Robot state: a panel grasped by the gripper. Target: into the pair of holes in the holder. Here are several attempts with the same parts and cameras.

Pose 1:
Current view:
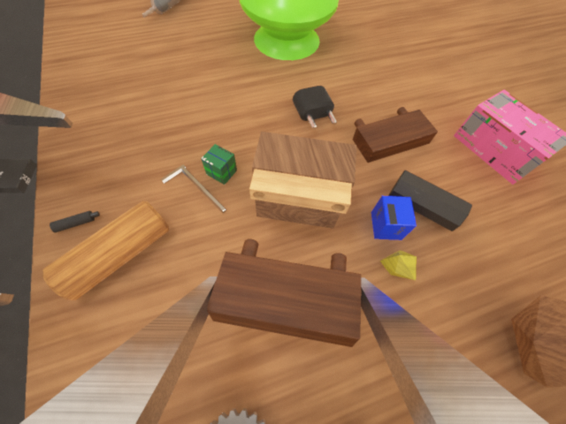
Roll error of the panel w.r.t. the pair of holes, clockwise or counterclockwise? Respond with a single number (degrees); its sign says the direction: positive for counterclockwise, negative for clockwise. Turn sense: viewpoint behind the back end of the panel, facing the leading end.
+3
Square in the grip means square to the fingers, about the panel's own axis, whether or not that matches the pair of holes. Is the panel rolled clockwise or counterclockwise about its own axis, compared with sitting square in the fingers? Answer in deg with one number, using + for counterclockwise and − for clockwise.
-1
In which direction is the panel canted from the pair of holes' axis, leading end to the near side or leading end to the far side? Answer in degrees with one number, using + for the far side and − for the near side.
+8
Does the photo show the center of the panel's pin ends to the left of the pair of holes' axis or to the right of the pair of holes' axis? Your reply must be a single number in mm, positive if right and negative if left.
+1.7
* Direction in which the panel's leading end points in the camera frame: [0.17, -0.79, 0.59]

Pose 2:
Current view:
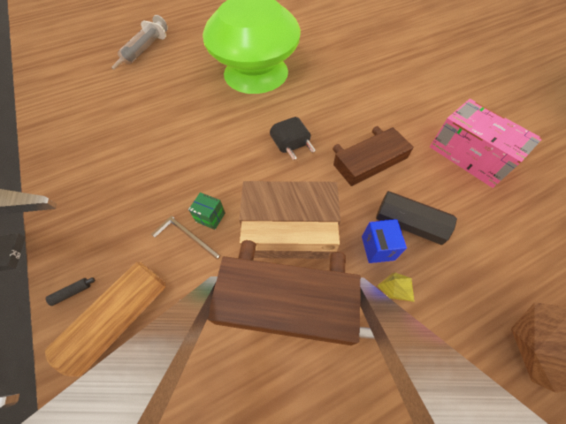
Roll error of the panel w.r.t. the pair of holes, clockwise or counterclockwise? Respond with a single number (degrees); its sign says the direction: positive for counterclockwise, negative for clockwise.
0
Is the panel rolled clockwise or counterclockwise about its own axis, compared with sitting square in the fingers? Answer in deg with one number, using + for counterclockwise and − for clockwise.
0
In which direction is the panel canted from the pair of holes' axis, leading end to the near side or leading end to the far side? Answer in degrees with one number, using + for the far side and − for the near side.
0
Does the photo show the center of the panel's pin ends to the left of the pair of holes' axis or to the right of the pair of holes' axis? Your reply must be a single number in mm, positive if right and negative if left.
+2.0
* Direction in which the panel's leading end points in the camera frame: [0.14, -0.87, 0.48]

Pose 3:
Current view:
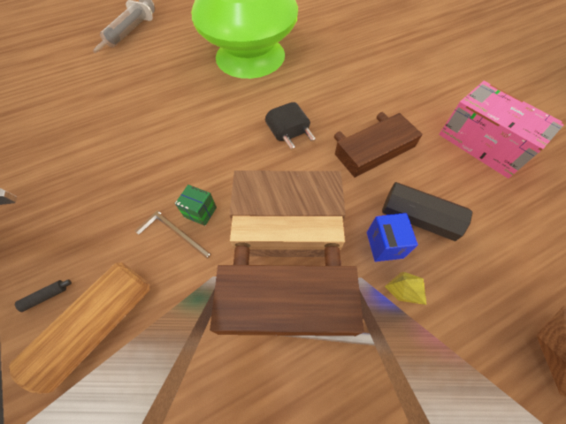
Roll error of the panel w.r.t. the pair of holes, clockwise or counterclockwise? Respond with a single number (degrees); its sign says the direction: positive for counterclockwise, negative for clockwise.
0
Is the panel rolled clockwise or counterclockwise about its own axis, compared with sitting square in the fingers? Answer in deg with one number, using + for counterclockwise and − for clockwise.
0
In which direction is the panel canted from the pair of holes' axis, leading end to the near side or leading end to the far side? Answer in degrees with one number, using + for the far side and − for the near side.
0
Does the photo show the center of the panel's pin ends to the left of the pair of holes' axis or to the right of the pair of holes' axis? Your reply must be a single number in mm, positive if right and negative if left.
-0.1
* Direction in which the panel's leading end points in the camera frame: [0.01, -0.88, 0.48]

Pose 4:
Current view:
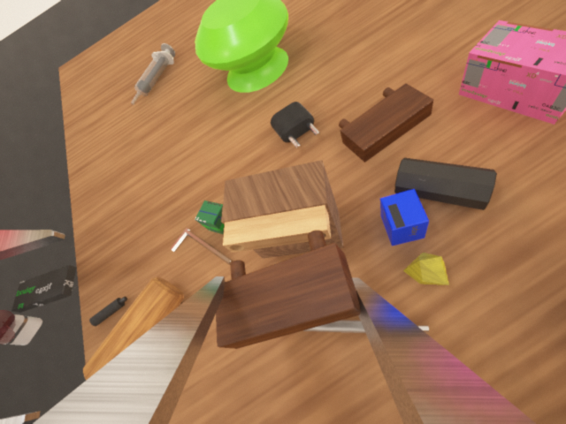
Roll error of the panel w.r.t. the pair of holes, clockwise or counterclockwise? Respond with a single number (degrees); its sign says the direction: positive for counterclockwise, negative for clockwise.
+8
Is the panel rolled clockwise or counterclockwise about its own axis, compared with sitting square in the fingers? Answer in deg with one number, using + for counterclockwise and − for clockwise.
+26
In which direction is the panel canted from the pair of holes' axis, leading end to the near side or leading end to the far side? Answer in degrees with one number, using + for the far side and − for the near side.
+4
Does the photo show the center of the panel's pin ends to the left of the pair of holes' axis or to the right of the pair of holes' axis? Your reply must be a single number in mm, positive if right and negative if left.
-0.9
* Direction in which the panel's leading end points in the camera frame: [-0.17, -0.83, 0.54]

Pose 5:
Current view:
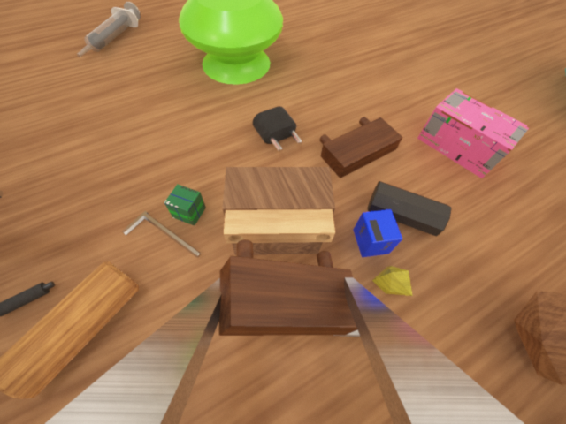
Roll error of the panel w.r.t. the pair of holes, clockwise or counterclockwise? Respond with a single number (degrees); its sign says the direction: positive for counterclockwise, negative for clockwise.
-25
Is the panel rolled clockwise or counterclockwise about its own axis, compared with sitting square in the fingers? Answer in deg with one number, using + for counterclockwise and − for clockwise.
-27
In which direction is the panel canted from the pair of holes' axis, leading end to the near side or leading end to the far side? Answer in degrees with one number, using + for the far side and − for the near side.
+4
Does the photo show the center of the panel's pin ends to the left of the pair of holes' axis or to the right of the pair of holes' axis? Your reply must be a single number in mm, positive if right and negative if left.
+3.3
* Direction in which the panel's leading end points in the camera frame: [-0.11, -0.82, 0.56]

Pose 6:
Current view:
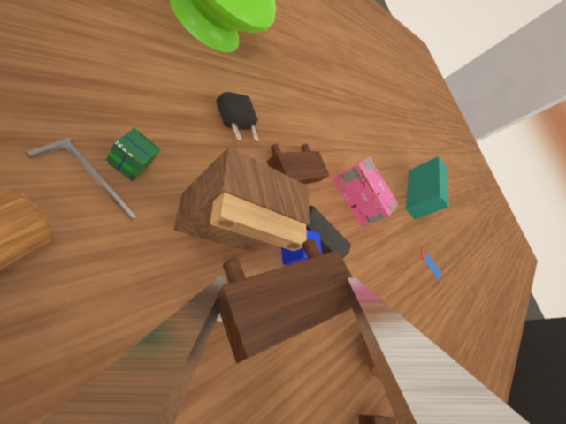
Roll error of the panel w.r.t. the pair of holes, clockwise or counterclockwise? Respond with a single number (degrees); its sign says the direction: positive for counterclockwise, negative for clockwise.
+15
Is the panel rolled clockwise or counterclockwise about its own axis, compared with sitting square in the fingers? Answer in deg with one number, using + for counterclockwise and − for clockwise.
-26
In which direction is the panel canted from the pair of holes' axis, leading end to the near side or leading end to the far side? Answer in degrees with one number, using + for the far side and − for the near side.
-2
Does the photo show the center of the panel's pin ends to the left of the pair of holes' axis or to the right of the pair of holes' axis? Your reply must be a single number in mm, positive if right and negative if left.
+5.5
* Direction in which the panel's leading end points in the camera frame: [-0.40, -0.83, 0.38]

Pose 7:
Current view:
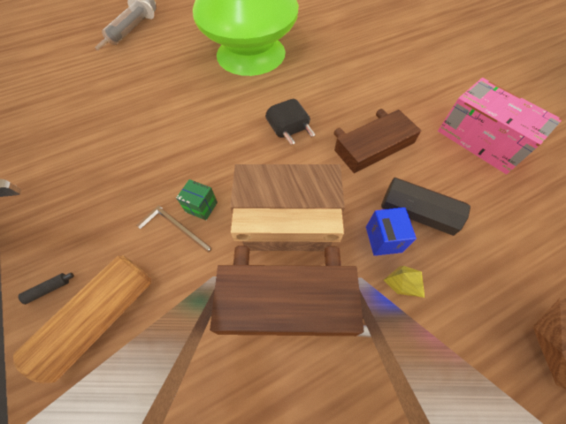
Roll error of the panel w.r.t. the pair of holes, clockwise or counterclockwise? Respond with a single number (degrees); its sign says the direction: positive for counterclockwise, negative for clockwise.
0
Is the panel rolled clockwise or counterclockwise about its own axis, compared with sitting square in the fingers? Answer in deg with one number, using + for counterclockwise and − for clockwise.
0
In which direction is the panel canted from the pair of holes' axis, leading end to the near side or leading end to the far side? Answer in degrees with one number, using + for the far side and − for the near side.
0
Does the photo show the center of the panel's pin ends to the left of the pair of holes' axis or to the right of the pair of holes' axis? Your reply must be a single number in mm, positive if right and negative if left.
0.0
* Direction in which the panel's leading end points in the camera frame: [0.01, -0.88, 0.48]

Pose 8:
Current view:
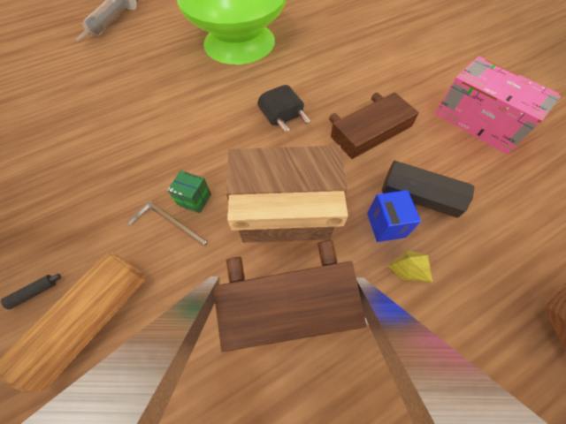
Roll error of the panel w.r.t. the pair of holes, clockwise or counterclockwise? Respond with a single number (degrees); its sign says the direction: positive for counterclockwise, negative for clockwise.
+5
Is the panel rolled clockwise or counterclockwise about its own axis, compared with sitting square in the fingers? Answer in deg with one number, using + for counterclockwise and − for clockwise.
+3
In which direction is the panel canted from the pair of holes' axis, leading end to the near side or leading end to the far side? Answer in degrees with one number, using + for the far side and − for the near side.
-17
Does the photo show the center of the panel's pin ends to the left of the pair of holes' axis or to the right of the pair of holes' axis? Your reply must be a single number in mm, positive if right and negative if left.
-4.7
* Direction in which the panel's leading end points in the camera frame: [-0.17, -0.97, 0.19]
